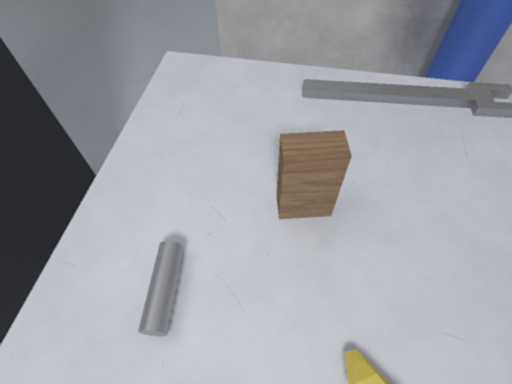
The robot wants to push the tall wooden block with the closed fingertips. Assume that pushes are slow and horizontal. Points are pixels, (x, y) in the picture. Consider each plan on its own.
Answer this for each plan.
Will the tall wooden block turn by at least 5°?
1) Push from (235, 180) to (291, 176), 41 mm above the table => Yes.
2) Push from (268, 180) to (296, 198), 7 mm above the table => Yes.
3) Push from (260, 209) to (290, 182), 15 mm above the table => Yes.
